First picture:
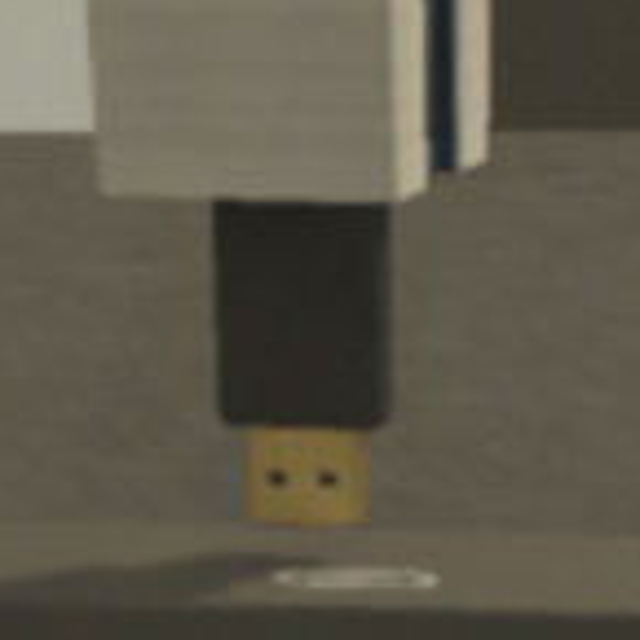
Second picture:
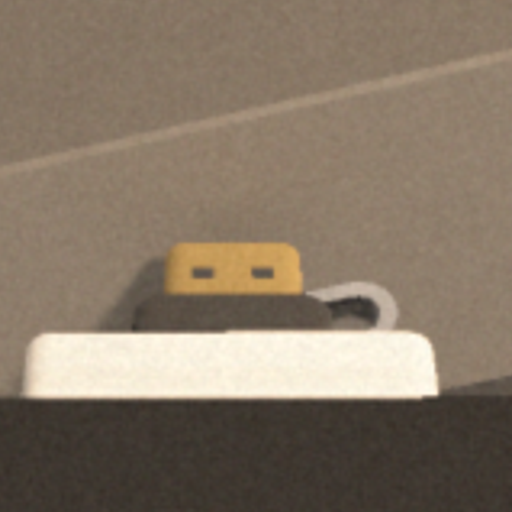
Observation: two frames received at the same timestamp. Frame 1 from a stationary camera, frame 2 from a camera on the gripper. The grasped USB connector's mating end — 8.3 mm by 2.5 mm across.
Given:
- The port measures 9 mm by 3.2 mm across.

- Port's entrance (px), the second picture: (312, 323)
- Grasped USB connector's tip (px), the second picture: (232, 257)
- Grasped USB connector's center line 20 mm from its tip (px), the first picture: (302, 233)
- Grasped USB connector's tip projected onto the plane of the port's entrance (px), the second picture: (231, 236)
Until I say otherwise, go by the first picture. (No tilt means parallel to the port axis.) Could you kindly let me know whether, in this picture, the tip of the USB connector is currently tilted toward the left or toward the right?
The tip is tilted toward the right.
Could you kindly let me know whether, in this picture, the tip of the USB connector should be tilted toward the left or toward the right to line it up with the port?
The tip should be tilted toward the left.
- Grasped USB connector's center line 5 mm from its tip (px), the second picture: (232, 307)
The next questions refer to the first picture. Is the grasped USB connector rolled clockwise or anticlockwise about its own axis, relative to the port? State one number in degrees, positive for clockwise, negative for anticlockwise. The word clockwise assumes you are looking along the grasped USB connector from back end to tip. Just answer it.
14
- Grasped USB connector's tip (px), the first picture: (308, 522)
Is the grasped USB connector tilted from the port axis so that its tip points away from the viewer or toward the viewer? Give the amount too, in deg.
Toward, 1°
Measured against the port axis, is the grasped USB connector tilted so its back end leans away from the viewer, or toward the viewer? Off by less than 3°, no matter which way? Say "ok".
ok
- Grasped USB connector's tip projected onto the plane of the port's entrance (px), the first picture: (308, 552)
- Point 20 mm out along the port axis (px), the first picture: (359, 284)
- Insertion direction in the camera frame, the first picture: [-0.04, 0.96, 0.29]
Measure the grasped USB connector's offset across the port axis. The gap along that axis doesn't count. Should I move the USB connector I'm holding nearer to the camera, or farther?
I should move it nearer.
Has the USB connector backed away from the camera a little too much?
Yes
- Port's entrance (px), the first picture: (355, 579)
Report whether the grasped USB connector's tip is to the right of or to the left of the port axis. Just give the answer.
Left
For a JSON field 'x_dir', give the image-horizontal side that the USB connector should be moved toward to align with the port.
right
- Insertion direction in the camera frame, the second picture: [-0.05, -0.68, 0.73]
